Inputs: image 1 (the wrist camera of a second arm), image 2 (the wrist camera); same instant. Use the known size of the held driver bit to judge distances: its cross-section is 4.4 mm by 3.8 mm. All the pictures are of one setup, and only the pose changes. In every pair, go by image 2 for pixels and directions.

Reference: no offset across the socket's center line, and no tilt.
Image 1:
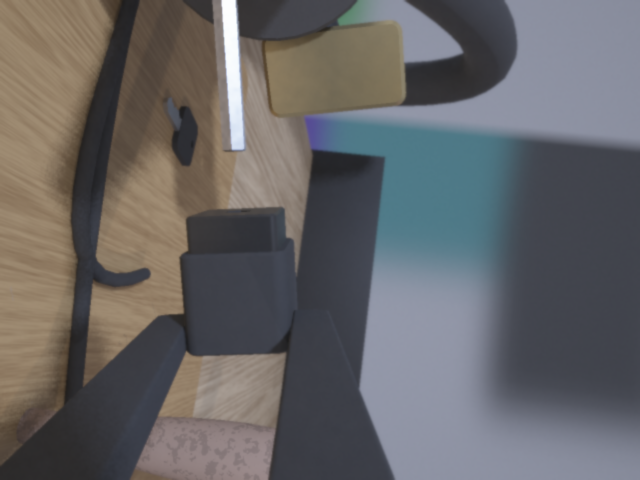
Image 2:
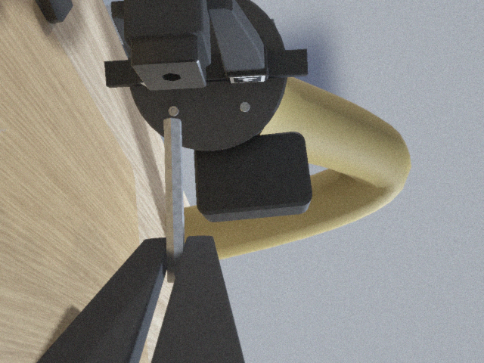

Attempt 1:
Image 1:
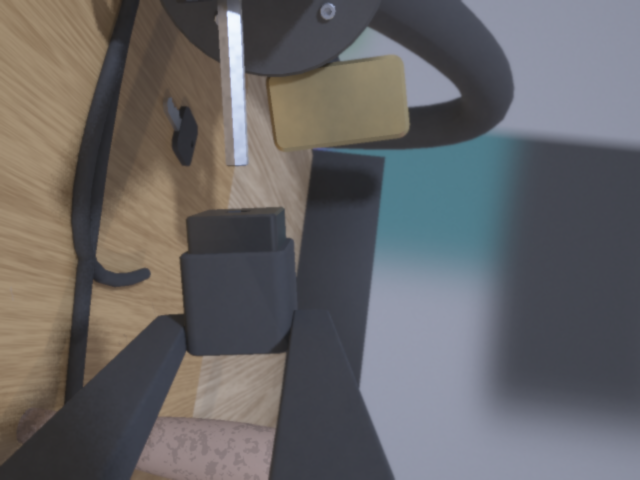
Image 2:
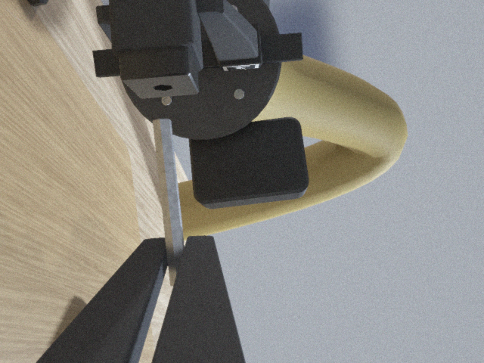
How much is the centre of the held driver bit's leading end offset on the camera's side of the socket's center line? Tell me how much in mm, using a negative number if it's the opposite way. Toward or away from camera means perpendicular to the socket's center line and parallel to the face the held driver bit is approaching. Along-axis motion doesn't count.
+2.7
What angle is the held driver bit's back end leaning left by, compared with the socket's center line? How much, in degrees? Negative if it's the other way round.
-2.2
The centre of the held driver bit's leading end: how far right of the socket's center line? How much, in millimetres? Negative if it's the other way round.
-0.8

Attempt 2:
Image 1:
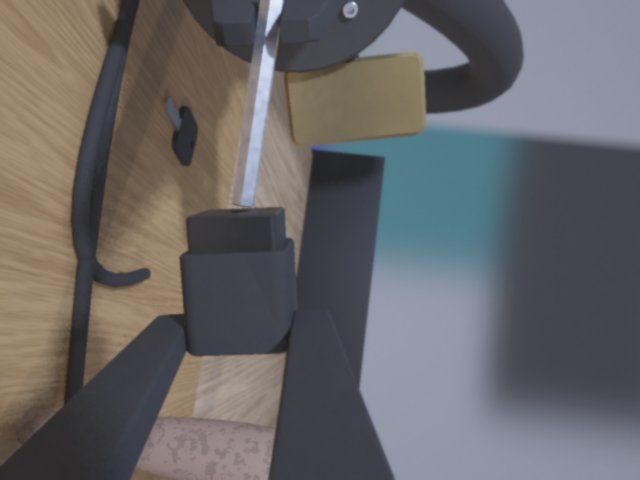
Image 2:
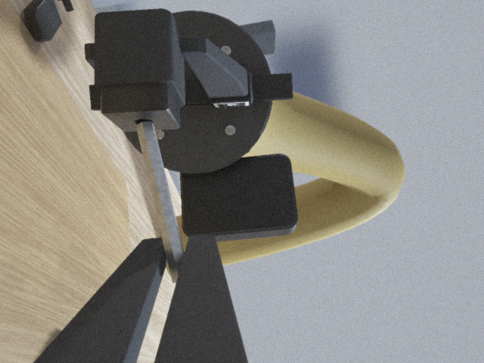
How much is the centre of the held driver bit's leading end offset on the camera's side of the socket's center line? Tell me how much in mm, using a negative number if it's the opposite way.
+1.4
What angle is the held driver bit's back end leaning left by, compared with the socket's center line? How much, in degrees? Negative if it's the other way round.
-11.6
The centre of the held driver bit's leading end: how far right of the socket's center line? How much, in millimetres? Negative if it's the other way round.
+0.2

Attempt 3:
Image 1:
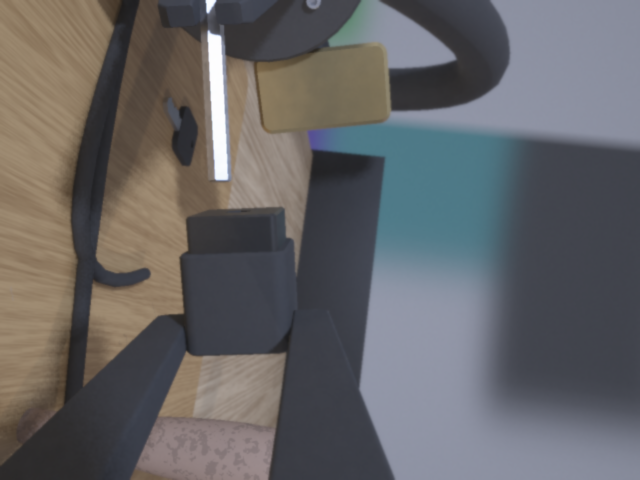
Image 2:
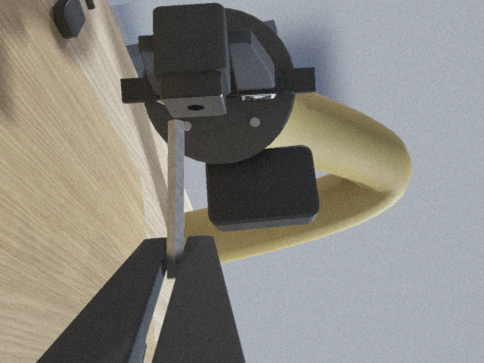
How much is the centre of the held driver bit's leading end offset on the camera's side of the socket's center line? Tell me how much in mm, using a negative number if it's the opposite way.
+4.9
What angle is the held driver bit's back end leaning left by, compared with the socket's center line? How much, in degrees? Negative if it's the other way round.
+1.4
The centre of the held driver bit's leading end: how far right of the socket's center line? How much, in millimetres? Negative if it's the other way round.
-5.1
